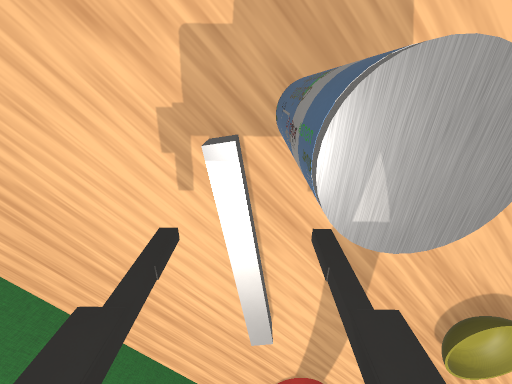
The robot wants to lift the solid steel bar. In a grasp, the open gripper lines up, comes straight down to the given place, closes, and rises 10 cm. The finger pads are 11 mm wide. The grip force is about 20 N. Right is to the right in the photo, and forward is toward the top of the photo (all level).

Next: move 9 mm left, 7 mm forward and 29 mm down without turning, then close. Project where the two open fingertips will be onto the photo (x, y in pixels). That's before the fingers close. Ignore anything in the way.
(178, 206) and (295, 207)

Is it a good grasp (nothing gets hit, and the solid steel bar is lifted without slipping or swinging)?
No
